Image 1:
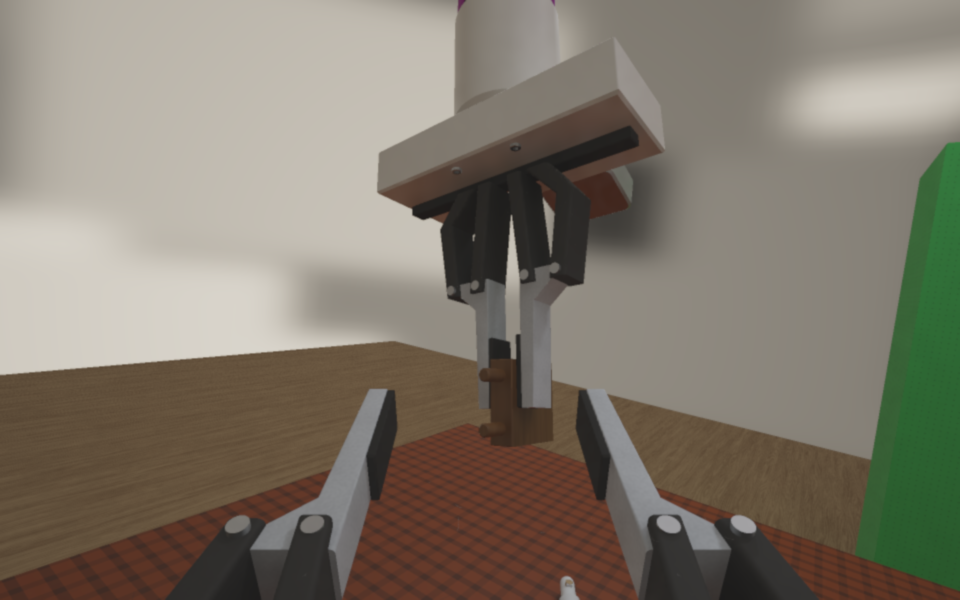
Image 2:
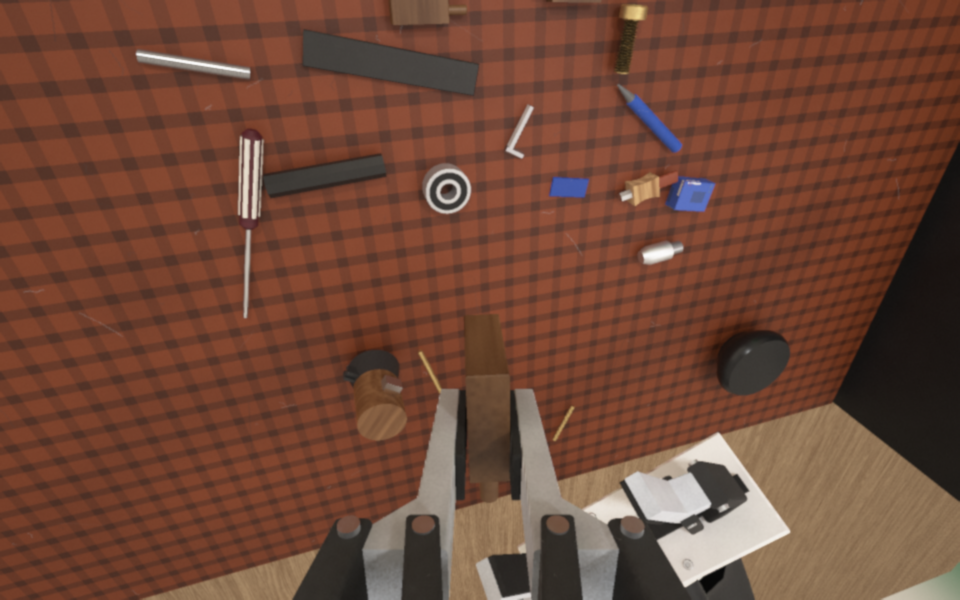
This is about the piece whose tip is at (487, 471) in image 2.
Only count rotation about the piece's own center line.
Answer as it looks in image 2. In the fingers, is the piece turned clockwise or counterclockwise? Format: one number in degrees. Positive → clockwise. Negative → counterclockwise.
-3
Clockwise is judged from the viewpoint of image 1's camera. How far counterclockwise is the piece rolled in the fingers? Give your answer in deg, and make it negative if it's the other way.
-3
